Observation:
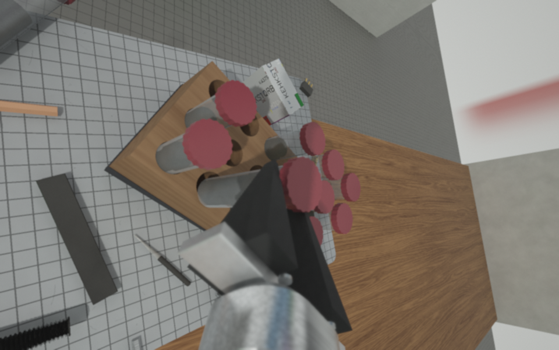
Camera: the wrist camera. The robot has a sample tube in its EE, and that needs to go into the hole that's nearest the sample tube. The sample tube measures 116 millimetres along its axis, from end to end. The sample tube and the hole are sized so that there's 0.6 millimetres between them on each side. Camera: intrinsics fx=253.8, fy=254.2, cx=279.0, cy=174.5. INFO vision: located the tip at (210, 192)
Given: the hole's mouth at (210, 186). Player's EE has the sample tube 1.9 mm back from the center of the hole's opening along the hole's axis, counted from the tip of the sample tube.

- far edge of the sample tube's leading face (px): (222, 191)
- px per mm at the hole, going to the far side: 0.9
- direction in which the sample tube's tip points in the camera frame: [-0.71, 0.10, 0.70]
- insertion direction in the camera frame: [-0.71, 0.10, 0.70]
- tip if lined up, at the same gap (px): (211, 186)
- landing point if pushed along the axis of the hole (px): (209, 192)
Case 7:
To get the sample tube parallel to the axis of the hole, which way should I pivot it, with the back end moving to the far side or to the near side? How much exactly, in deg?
0°
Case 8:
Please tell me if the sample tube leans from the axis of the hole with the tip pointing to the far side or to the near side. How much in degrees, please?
0°
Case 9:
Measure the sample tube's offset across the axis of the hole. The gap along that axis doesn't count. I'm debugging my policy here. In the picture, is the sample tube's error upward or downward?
Downward
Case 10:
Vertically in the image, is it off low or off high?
Low
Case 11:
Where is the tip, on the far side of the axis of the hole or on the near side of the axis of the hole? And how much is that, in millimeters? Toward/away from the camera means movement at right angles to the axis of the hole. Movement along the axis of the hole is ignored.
near side, 1.5 mm
